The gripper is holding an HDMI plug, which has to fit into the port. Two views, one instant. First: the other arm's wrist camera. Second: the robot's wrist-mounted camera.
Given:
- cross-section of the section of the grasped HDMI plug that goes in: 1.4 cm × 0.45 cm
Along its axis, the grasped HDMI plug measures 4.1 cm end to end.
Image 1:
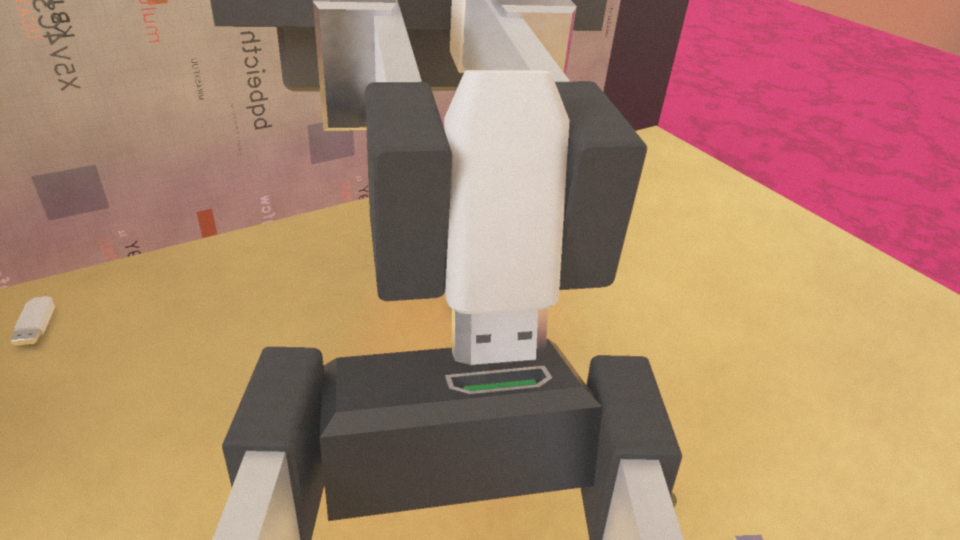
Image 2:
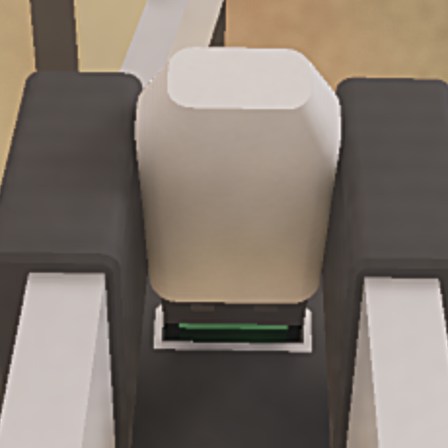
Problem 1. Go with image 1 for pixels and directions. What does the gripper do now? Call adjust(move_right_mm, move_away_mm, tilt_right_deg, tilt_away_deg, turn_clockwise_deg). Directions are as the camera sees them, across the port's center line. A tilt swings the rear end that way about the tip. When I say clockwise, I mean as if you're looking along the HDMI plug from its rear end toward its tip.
adjust(0.0, 0.0, -1, 2, 0)
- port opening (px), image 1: [500, 380]
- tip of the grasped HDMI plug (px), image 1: [500, 356]
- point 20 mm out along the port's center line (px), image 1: [500, 255]
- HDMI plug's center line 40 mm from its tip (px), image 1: [507, 79]
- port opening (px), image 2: [233, 319]
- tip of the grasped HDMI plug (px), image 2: [234, 304]
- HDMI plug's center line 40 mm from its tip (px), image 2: [239, 85]
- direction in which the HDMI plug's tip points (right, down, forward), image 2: [-0.04, 0.62, 0.79]
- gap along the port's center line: 4.1 mm
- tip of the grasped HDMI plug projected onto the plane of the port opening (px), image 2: [233, 319]
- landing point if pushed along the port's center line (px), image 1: [500, 380]
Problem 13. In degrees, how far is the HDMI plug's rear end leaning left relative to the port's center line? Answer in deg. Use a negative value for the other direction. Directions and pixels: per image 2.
1
